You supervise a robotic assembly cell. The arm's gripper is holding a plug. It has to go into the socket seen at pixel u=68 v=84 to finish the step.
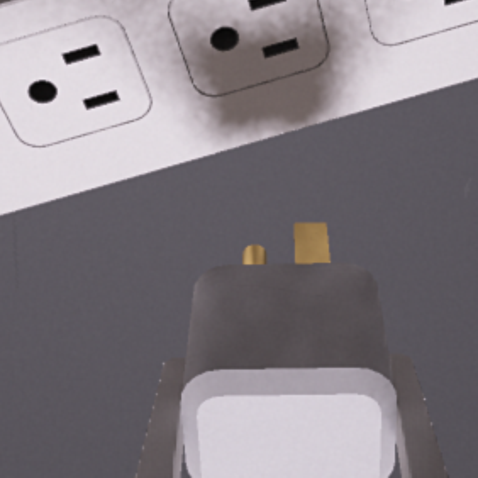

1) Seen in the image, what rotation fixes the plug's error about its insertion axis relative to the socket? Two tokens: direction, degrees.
anticlockwise 12

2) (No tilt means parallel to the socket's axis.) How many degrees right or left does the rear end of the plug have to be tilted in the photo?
9° right.

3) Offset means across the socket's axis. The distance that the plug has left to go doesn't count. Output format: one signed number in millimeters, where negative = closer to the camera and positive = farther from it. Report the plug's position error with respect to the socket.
19.9

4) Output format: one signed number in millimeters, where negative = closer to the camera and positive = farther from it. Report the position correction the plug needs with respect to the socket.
-19.9

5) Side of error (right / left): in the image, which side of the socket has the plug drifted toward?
Right

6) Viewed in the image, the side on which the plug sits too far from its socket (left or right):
Right

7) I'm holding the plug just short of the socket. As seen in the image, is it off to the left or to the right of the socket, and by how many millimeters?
To the right, 39.9 mm

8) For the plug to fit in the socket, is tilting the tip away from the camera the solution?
No

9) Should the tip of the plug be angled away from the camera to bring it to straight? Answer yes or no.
no
